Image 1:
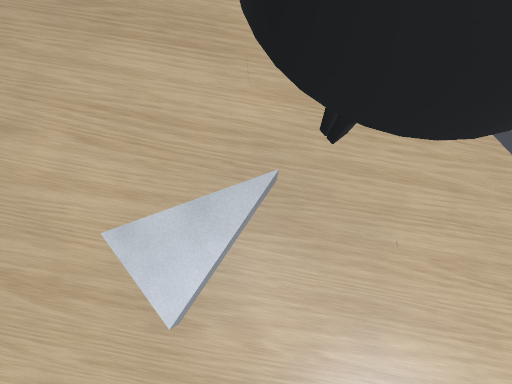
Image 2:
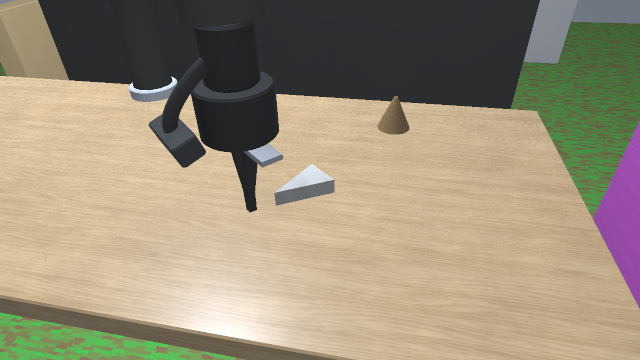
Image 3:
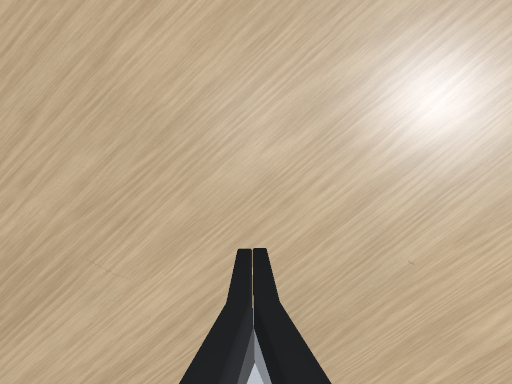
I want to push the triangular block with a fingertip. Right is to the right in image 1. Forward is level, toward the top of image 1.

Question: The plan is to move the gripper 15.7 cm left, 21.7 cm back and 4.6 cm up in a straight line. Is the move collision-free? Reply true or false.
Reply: true
